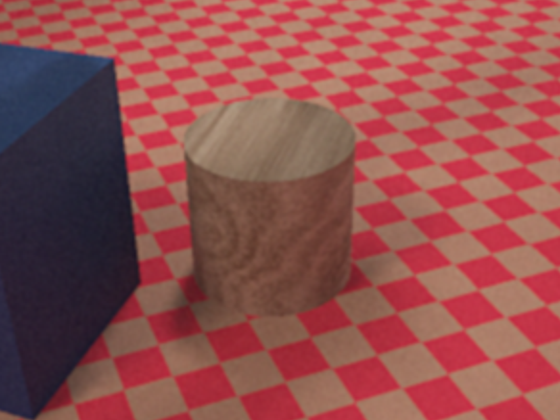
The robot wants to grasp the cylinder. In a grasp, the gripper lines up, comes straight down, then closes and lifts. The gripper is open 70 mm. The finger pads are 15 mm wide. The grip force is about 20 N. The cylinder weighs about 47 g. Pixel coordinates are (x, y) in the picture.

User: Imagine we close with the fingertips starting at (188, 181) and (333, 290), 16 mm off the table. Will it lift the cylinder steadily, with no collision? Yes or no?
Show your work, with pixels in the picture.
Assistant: Way in: clear.
The fingers overlap it by 29 mm from their tips.
Width at the pads: 46 mm
Once gripped, the pads press on it head-on.
Weight: about 47 g
Center of mass: (270, 204), 6 mm horizontally from the middle of where it's gripped
The pads can hold that.
Answer: Yes
